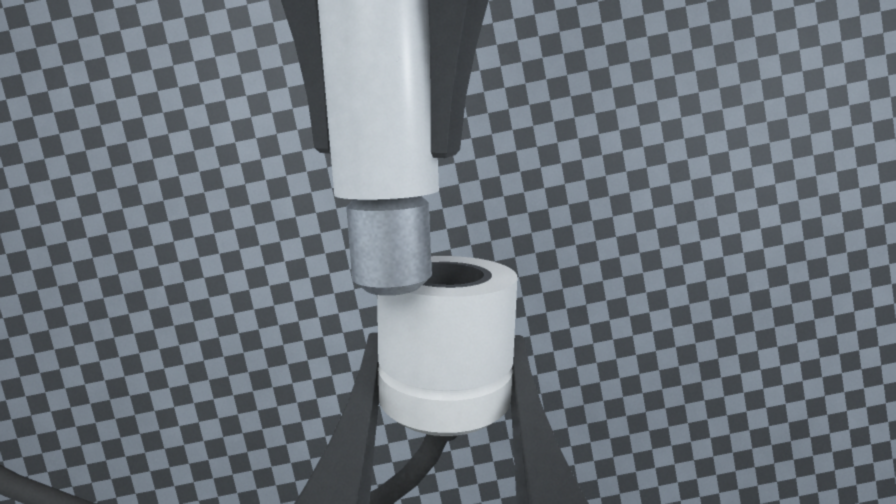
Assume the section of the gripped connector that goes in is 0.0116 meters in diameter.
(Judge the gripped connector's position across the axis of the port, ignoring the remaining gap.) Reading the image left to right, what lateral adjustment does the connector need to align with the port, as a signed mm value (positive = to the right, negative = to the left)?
+8.5 mm
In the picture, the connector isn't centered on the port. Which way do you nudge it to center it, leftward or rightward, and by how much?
Rightward, 8.5 mm
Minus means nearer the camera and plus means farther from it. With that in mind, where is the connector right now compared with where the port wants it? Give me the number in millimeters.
-9.6 mm
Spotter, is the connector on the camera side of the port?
Yes
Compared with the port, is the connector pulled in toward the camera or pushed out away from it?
Pulled in
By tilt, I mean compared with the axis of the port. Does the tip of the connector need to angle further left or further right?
Further left
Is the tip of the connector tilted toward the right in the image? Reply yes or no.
yes
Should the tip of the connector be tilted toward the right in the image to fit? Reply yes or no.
no
